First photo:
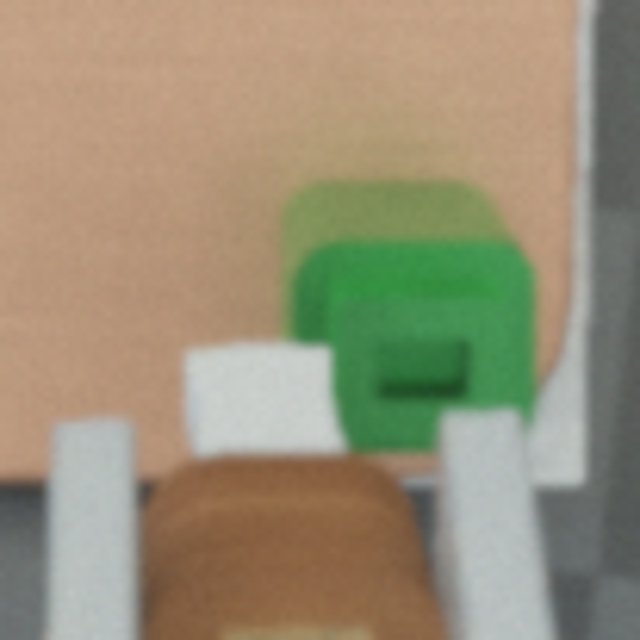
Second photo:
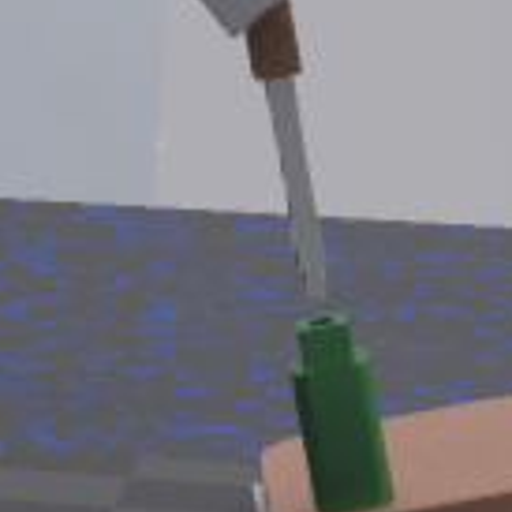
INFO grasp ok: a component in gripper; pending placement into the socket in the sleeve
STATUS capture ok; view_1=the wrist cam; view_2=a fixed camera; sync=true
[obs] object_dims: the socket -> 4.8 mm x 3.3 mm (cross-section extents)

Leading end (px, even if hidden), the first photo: (255, 370)
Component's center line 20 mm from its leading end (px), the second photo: (293, 162)
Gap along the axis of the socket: 2.0 mm
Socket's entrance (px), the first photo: (422, 370)
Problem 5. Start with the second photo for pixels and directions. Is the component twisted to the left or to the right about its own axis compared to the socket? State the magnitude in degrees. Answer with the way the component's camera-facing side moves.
Right, 2°
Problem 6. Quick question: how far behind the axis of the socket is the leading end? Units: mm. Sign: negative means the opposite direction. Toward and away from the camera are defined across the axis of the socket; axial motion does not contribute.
8.5
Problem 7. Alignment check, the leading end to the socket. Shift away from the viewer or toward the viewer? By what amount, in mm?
Toward, 8.5 mm
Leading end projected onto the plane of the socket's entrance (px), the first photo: (254, 362)
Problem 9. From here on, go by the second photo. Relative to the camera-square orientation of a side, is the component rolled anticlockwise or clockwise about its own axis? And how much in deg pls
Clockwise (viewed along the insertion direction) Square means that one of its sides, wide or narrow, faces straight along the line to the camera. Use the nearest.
Unclear from this view: probably between 43° clockwise and 14° anticlockwise. I'd look again from closer, or from another side.
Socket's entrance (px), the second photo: (321, 321)
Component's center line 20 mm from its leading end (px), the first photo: (268, 461)
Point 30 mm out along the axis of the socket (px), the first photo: (473, 513)
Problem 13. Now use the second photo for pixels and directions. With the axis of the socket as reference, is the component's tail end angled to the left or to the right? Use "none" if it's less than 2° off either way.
none
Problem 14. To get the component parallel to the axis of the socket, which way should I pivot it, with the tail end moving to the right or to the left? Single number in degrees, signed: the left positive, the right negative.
0
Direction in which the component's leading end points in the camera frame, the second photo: [0.17, 0.97, 0.14]
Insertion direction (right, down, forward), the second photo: [0.17, 0.97, 0.14]
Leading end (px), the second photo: (317, 297)
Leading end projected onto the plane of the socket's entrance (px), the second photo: (320, 310)
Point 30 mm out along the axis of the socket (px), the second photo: (284, 116)
